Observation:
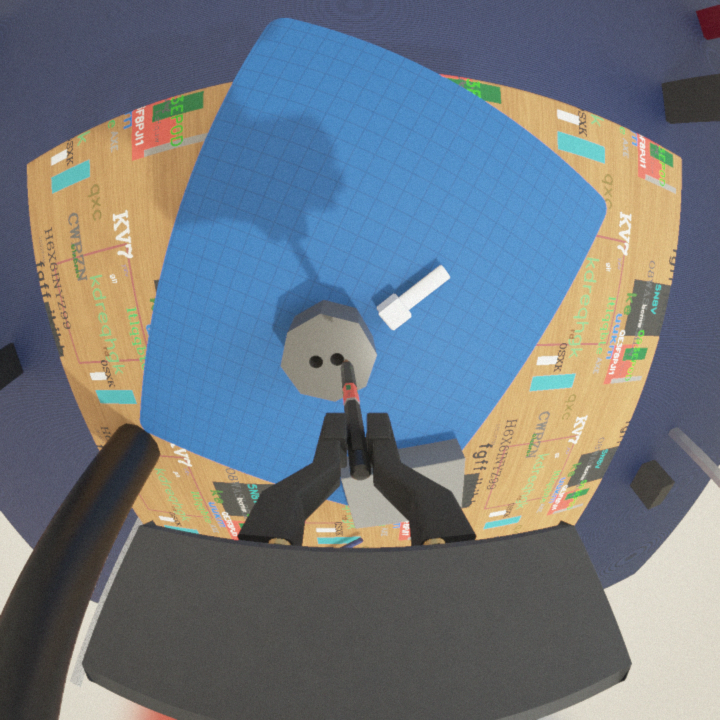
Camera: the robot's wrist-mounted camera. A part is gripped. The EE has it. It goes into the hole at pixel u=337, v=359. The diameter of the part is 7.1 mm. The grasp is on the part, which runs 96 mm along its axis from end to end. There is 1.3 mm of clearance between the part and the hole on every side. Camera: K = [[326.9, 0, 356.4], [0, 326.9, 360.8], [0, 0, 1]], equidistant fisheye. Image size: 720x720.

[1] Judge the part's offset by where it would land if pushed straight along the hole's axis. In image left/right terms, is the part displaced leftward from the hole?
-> No
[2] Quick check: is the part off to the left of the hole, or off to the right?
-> It's off to the right.
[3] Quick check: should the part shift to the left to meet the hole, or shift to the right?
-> It should shift to the left.
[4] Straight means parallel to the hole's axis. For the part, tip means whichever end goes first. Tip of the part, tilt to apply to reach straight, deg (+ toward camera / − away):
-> 3°
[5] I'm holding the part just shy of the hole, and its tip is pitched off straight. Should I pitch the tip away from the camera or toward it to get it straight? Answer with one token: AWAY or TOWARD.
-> TOWARD
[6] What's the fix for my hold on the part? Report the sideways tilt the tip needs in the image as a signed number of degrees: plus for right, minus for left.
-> 2°
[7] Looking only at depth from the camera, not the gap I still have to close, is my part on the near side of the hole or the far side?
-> It's on the near side.
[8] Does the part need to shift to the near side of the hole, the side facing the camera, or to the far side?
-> far
